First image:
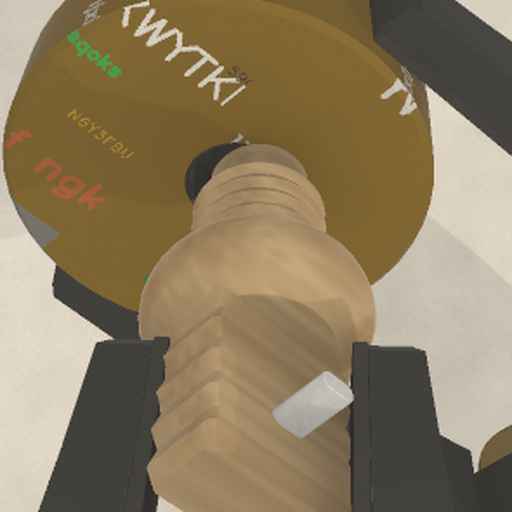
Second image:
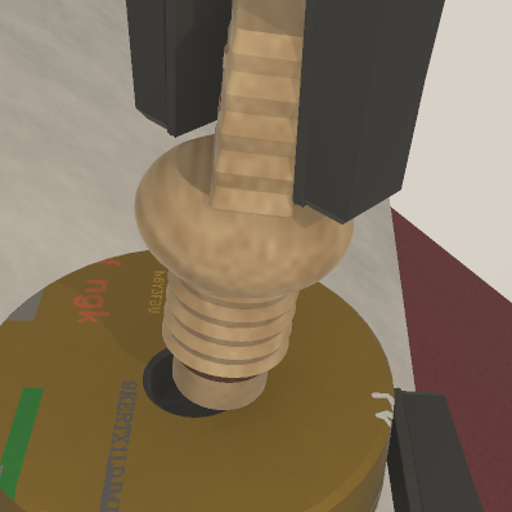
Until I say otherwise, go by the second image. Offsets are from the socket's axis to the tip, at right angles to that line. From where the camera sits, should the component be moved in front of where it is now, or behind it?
behind
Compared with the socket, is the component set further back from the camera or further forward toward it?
Further forward
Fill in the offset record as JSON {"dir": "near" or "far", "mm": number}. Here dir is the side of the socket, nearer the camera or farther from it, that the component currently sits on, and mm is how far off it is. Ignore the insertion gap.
{"dir": "near", "mm": 1.2}
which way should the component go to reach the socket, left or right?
left
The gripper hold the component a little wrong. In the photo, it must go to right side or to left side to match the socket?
Left side
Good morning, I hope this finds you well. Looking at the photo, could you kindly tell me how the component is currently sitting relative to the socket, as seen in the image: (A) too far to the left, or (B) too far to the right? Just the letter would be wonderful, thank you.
B
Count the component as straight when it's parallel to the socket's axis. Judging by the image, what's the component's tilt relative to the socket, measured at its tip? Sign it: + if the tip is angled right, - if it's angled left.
-6°
